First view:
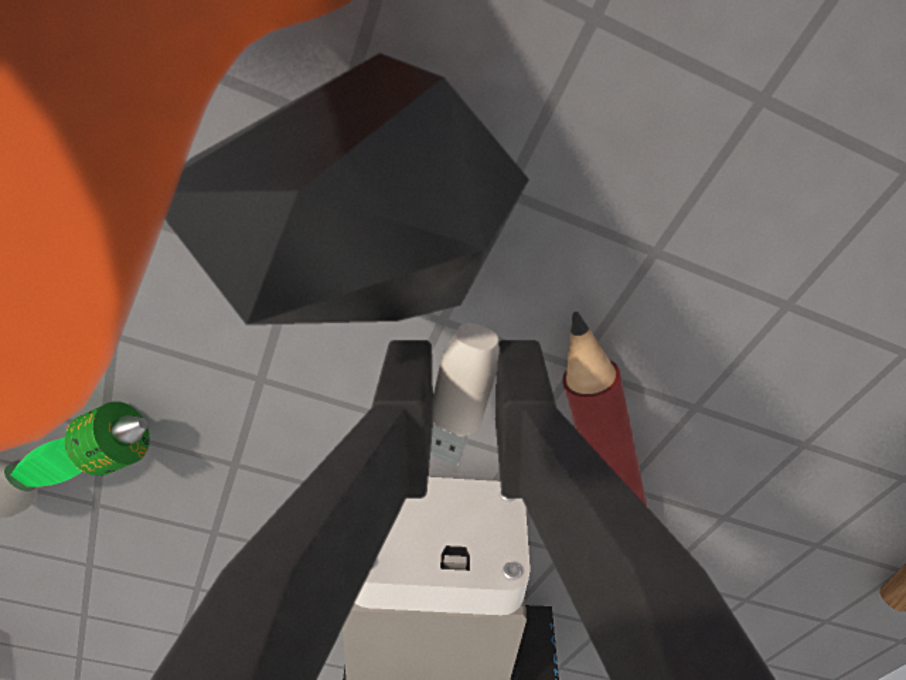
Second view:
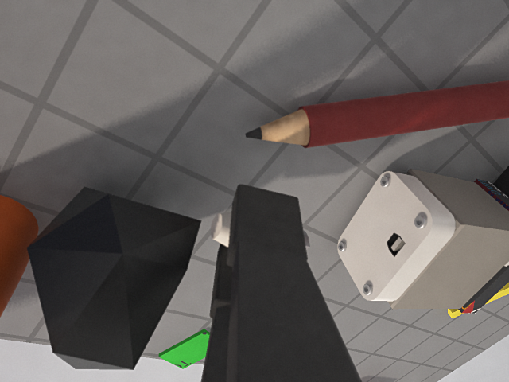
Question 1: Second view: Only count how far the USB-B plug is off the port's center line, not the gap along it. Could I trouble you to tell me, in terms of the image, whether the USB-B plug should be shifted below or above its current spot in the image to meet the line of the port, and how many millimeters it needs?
Above, 2.8 mm
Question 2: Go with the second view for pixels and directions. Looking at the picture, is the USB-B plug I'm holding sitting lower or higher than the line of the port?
lower
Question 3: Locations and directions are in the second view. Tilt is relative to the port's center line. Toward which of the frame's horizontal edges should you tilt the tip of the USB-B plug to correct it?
Toward the top edge
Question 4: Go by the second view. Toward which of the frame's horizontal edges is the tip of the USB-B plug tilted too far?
Toward the bottom edge
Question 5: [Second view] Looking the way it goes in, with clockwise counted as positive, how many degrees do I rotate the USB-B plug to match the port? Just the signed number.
-19
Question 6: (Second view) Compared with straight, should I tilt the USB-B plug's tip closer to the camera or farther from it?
Closer to the camera.
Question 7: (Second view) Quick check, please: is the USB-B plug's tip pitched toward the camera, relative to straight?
No
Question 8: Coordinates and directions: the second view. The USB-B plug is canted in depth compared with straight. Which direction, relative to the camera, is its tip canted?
Away from the camera
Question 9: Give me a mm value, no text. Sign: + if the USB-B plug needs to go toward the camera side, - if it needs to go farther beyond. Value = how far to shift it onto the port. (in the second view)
5.0
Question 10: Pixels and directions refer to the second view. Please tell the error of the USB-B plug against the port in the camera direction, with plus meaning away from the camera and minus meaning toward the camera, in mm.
+5.0 mm
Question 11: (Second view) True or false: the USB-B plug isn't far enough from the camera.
False
